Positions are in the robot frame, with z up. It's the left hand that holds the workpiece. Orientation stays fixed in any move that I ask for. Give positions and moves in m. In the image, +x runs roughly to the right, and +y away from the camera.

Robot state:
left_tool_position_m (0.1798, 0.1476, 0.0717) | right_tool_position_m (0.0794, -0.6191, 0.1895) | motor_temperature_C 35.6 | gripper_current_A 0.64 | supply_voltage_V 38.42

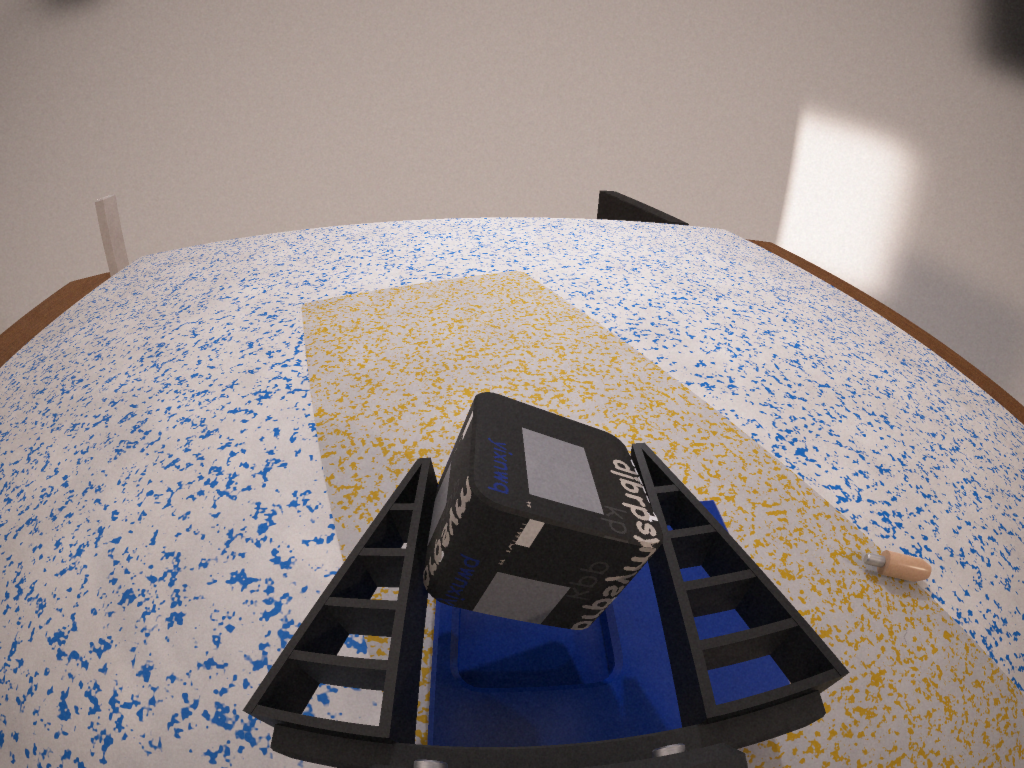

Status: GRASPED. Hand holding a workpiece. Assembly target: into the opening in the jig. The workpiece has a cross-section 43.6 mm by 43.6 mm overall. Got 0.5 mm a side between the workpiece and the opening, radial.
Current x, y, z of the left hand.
(0.1798, 0.1476, 0.0717)
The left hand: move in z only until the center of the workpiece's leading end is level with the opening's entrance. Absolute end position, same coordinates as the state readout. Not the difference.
(0.1798, 0.1476, 0.0461)
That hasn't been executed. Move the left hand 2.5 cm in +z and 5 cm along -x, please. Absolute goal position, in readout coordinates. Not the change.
(0.1298, 0.1476, 0.0967)
